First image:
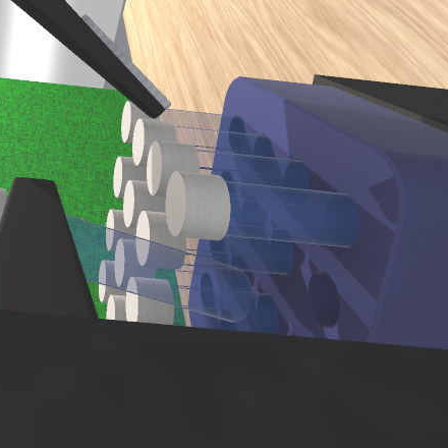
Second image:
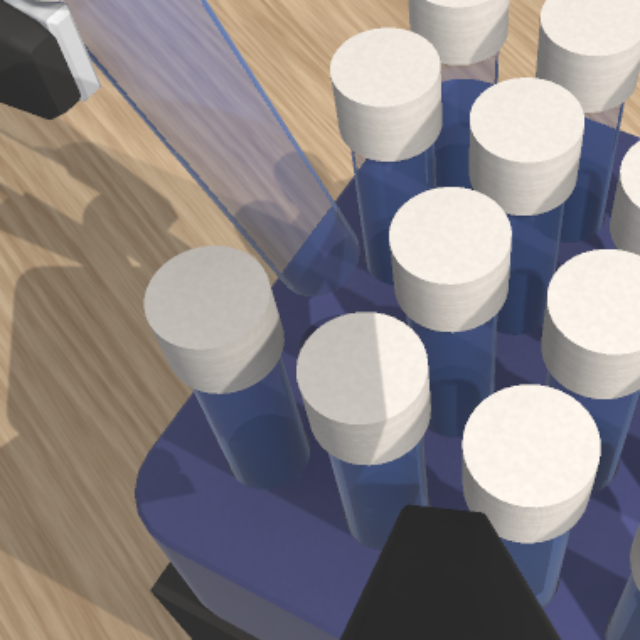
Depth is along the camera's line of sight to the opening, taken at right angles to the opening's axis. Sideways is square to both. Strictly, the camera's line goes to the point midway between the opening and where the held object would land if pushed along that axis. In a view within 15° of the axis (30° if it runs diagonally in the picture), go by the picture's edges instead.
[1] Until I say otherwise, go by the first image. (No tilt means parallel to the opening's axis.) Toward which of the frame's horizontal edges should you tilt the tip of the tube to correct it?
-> Toward the top edge
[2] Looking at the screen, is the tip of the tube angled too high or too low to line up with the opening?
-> Too low
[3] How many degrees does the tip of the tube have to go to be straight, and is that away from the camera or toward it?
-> 12.5°, toward the camera
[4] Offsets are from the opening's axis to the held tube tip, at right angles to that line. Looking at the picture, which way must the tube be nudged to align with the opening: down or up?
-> Up
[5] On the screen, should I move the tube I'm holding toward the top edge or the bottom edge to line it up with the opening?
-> top
